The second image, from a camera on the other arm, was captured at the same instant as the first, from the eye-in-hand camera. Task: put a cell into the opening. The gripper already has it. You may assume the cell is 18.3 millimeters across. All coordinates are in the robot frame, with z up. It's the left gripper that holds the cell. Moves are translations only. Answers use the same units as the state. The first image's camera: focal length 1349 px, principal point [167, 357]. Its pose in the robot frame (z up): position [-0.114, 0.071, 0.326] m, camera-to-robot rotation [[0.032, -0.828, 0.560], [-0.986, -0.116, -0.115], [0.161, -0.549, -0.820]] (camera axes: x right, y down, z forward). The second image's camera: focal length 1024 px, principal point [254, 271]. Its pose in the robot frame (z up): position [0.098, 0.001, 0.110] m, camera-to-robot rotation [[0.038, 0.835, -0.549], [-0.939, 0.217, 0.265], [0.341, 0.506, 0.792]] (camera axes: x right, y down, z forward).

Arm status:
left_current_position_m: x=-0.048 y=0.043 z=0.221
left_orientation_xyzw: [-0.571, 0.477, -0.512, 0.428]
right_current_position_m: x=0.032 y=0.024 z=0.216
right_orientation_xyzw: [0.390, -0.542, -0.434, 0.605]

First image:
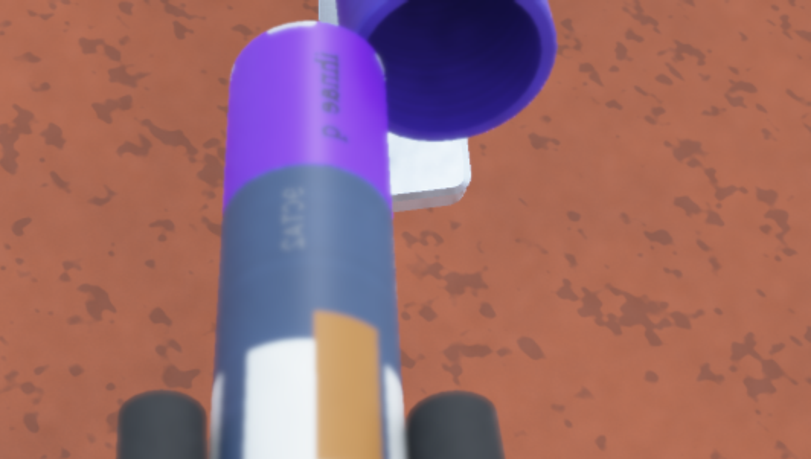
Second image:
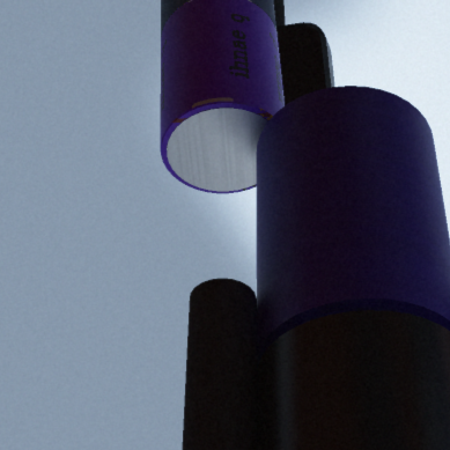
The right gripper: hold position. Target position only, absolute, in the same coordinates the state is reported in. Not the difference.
x=0.032 y=0.024 z=0.216
